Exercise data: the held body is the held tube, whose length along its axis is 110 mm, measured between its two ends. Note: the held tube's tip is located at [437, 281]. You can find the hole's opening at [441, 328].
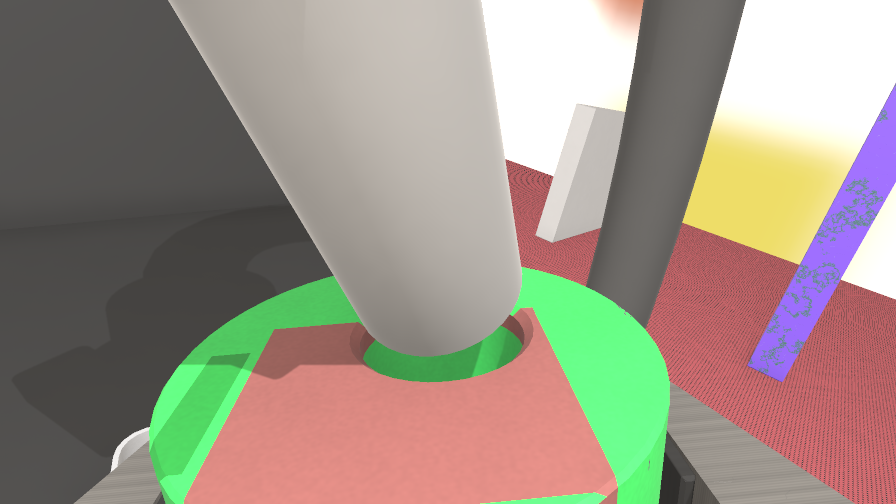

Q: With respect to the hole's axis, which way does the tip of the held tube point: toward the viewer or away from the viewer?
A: Away

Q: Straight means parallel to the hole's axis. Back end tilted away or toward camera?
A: toward

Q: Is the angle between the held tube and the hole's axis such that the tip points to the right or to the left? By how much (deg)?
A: 10° right

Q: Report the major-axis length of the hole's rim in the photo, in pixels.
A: 166

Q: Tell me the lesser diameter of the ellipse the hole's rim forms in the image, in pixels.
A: 81

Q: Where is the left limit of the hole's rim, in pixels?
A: [359, 335]

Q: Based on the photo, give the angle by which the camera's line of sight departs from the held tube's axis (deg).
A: 40

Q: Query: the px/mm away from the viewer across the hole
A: 3.2

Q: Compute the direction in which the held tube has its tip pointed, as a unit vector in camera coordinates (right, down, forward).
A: [0.20, 0.64, 0.74]

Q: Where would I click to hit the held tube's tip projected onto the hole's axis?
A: [437, 281]

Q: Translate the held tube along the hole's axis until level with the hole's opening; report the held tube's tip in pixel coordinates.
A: [441, 328]
